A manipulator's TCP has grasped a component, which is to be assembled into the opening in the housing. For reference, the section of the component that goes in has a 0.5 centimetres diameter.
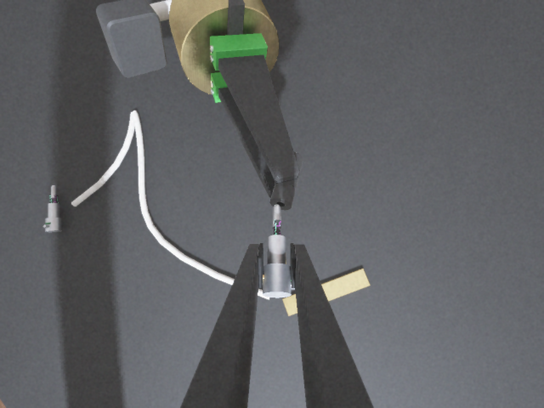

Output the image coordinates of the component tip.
(276, 205)
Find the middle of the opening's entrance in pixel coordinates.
(280, 204)
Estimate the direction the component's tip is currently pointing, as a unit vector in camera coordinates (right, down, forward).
[0.01, -0.88, 0.48]
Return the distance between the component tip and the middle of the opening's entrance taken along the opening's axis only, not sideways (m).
0.010
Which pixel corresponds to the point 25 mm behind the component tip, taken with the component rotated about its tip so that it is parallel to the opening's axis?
(266, 244)
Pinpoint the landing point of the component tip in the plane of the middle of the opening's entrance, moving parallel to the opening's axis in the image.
(280, 191)
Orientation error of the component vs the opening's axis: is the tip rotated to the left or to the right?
left
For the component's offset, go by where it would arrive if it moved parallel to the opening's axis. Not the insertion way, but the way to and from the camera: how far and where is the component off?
16 mm too close to the camera
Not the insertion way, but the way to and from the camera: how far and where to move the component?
16 mm farther from the camera
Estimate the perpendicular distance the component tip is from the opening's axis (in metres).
0.016
